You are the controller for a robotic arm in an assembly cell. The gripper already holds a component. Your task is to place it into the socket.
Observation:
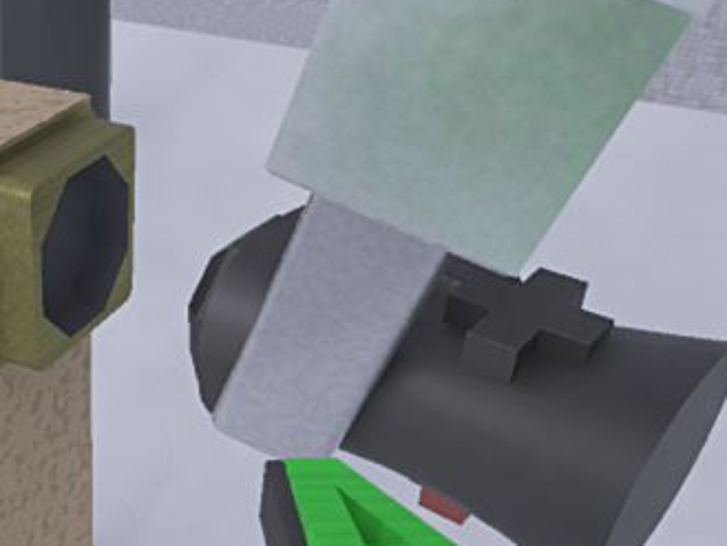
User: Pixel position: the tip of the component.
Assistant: x=226, y=298

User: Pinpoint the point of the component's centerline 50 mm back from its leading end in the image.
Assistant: x=516, y=415

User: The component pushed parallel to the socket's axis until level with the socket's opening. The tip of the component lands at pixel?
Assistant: x=86, y=262

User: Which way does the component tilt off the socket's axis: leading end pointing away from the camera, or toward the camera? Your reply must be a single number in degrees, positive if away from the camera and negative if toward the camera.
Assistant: 11

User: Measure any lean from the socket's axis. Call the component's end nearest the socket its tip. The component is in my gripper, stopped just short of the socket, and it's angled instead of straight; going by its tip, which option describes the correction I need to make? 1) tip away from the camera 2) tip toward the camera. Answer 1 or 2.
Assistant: 2

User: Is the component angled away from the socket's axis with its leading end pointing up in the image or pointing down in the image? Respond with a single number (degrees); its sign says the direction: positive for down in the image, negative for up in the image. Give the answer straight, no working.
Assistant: -7

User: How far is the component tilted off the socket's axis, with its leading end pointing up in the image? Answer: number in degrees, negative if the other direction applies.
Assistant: 7

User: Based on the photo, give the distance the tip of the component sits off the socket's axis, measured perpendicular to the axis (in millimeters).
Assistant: 2.4 mm
